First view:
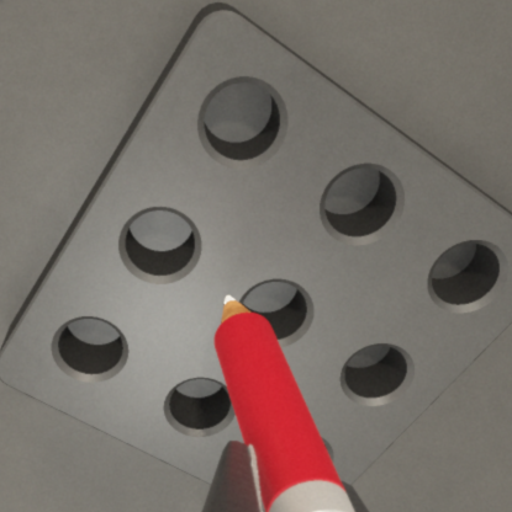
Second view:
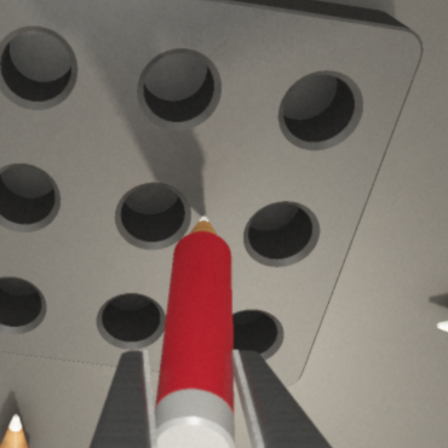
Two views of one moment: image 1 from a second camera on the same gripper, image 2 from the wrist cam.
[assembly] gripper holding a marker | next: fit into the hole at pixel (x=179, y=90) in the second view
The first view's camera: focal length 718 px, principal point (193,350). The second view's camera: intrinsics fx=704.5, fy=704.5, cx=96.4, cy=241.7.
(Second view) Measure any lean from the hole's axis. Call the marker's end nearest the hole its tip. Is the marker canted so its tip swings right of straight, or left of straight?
Right

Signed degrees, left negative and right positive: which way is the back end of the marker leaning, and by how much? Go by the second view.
-7°

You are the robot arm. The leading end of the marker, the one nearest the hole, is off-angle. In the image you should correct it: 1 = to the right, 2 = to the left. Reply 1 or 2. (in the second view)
2

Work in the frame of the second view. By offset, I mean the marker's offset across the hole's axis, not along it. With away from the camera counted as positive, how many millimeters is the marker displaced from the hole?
44 mm

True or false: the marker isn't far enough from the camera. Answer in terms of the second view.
False

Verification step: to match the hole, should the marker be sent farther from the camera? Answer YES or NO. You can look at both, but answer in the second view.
NO
